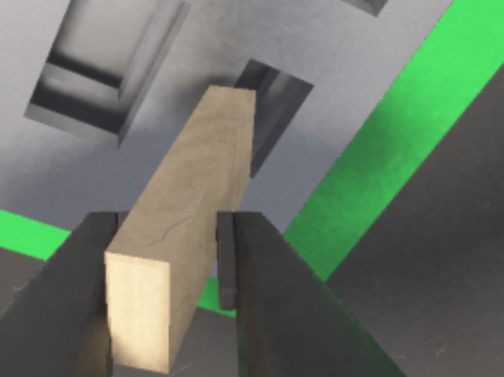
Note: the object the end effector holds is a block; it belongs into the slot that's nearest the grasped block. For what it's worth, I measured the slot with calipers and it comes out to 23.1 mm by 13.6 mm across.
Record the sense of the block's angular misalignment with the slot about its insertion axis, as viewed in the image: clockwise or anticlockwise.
anticlockwise
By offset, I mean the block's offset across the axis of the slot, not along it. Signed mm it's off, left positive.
4 mm
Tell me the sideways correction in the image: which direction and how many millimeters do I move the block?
Right, 4 mm
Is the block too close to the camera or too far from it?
Too close
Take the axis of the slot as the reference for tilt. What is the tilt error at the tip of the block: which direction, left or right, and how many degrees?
Right, 16°
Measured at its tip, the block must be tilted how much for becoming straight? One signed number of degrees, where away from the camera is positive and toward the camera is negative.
-12°
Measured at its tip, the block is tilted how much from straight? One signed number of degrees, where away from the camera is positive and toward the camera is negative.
+12°
